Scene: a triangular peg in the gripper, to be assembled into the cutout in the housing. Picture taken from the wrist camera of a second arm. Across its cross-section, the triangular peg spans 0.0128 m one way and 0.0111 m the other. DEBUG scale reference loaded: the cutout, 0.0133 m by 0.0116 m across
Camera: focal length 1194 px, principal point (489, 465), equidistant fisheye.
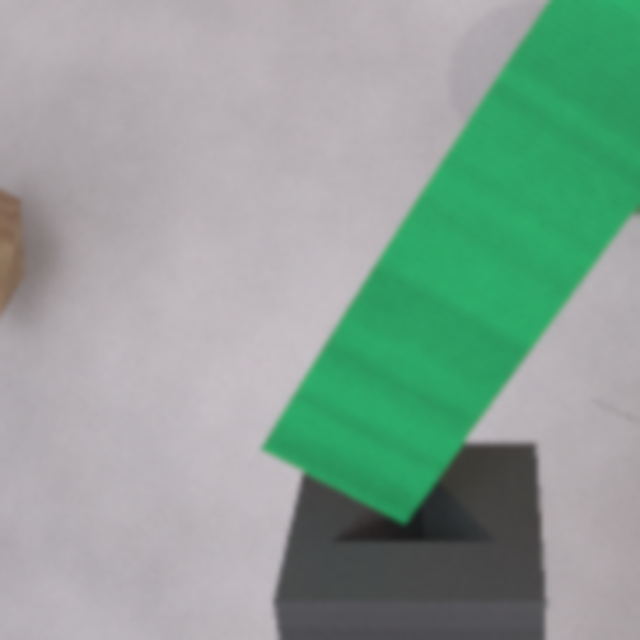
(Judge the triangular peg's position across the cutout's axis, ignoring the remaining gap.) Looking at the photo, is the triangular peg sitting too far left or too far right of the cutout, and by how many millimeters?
Too far left, 6.0 mm

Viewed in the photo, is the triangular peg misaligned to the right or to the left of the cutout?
Left

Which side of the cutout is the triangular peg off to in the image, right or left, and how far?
Left, 6.0 mm

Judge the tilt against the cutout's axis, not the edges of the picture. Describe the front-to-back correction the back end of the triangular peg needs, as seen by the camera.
Leaning away from the camera

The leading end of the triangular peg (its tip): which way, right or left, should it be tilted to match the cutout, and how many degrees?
Right, 31.9°
